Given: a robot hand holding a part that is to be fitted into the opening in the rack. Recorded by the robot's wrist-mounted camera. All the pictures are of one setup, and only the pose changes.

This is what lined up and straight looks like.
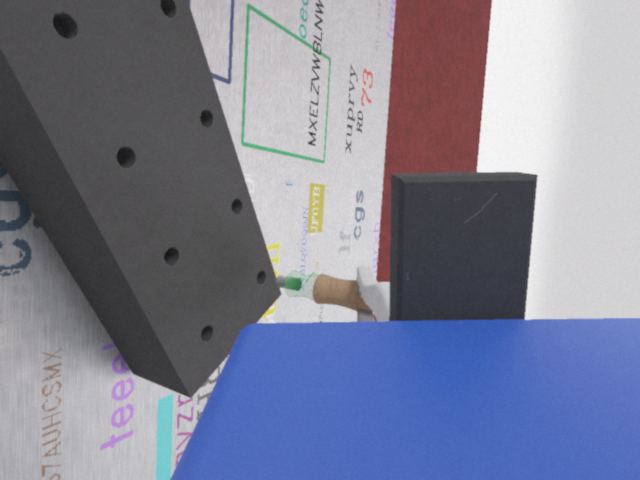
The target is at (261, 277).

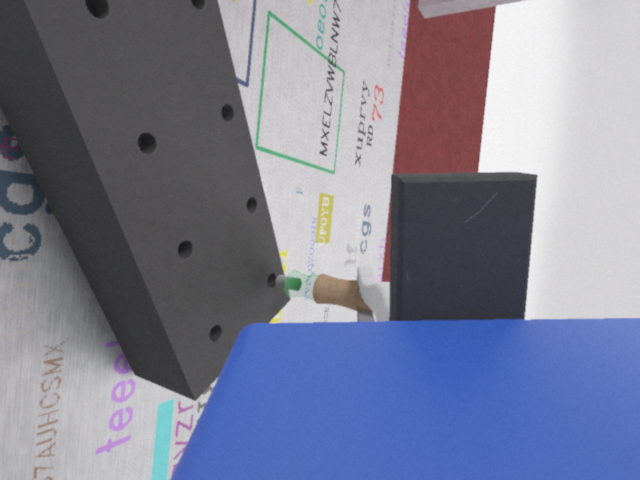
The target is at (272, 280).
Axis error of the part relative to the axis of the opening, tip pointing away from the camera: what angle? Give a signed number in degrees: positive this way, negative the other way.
0
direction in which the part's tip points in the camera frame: [-0.86, -0.09, 0.51]

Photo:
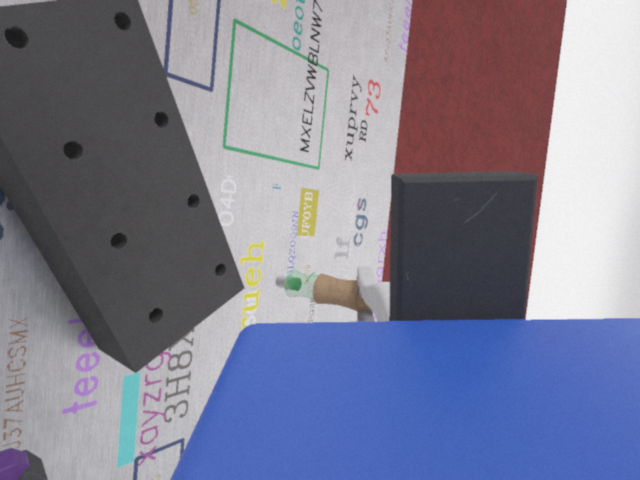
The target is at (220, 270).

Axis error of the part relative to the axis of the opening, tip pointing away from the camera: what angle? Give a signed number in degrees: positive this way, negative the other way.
-8
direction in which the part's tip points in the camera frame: [-0.86, -0.09, 0.51]

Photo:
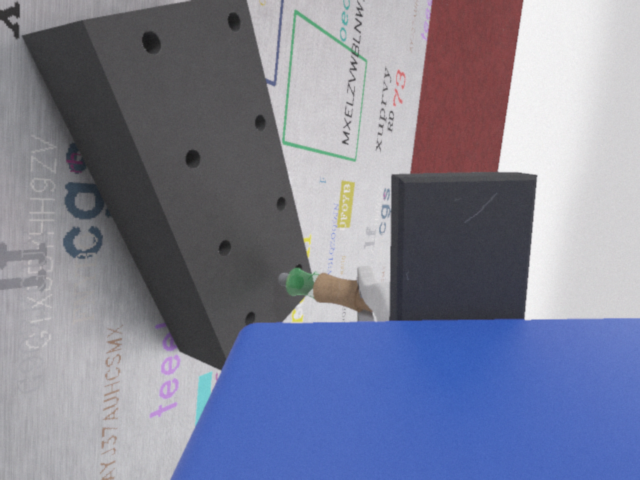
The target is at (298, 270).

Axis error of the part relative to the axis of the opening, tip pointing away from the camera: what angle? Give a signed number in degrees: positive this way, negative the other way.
2
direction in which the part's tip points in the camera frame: [-0.82, -0.11, 0.55]

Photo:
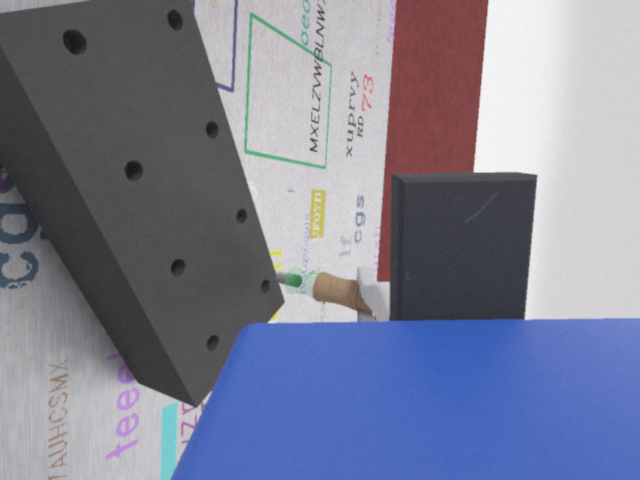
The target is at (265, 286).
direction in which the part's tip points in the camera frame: [-0.85, -0.14, 0.51]

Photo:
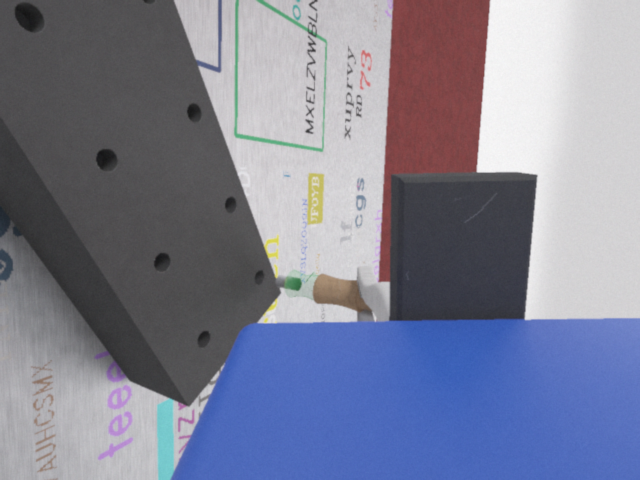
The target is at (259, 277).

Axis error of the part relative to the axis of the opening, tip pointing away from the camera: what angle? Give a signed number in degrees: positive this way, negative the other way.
0
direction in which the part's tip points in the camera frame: [-0.86, -0.09, 0.51]

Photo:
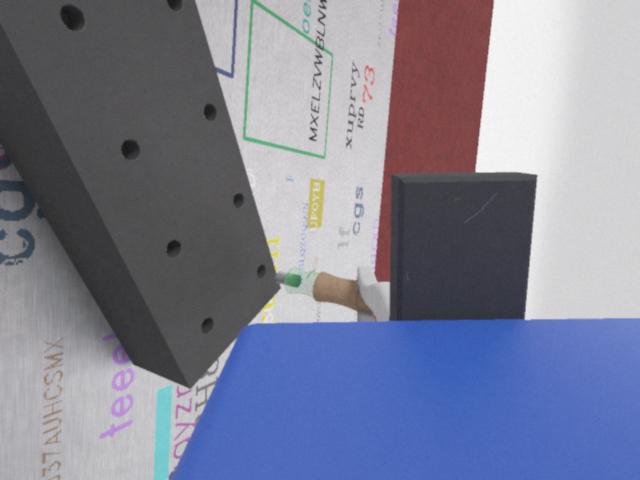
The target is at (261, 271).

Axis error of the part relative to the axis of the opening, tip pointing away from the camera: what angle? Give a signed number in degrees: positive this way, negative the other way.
-1
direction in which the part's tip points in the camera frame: [-0.86, -0.14, 0.49]
